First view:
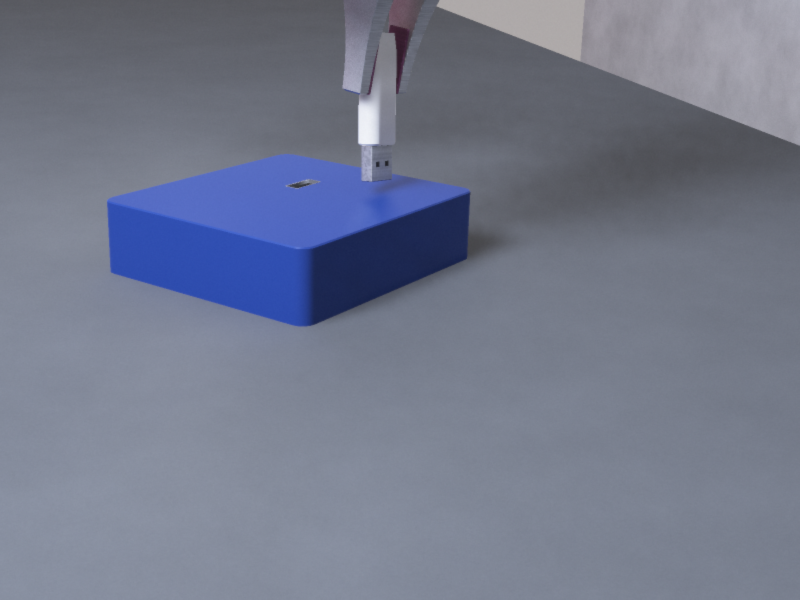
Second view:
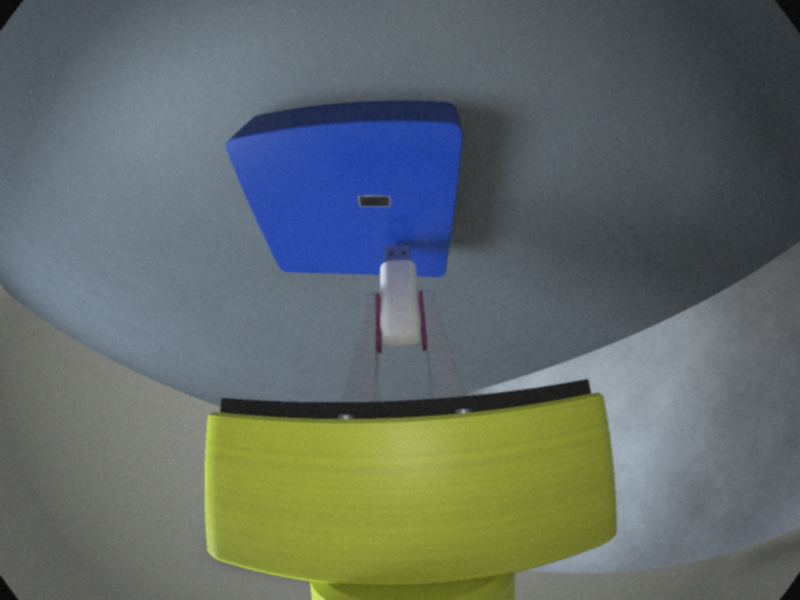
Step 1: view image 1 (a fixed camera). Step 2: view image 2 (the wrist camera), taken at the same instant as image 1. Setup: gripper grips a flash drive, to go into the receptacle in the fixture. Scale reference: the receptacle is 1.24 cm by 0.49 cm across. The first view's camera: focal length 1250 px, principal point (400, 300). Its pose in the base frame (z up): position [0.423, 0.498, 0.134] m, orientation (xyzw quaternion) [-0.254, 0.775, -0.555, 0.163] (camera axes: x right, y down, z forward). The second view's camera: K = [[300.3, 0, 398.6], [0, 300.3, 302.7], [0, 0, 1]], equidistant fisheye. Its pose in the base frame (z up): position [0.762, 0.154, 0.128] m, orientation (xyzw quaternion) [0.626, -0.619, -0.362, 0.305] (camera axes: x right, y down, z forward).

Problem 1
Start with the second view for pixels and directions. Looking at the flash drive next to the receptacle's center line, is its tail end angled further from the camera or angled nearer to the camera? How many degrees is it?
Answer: Nearer, 6.6 degrees
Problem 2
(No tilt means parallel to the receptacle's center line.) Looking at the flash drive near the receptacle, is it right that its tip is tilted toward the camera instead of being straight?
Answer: No
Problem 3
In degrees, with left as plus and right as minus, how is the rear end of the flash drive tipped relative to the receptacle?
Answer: -5.3°
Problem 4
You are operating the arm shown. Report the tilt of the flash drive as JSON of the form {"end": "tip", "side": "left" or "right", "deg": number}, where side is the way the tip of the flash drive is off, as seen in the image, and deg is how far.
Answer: {"end": "tip", "side": "left", "deg": 5.3}
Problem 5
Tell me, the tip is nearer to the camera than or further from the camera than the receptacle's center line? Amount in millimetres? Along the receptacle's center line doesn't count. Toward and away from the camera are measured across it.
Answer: Further, 22.6 mm
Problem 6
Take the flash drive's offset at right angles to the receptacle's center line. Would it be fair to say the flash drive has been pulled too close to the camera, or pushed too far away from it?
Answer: pushed
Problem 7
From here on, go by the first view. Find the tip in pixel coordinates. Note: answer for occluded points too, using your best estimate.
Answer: (376, 180)
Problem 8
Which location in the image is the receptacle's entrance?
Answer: (303, 183)
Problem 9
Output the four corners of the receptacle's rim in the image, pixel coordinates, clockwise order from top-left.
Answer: (286, 186), (308, 179), (319, 181), (297, 188)
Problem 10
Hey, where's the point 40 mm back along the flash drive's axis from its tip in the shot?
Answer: (377, 59)
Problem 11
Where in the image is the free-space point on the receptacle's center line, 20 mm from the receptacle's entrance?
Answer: (303, 126)
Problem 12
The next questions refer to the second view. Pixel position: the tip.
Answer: (397, 249)
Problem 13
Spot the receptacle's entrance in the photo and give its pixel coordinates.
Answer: (374, 201)
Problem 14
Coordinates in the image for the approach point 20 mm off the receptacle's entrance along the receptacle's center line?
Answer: (367, 233)
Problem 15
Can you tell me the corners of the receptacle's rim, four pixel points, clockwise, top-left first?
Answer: (358, 196), (389, 196), (389, 205), (360, 205)
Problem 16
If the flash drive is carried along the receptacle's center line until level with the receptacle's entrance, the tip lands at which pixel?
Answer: (397, 243)
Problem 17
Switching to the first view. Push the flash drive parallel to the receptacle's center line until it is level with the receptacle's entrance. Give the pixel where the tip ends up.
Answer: (376, 190)
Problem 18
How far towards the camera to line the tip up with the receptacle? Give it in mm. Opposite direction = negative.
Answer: -7.9
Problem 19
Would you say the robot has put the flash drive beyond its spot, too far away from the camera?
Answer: No
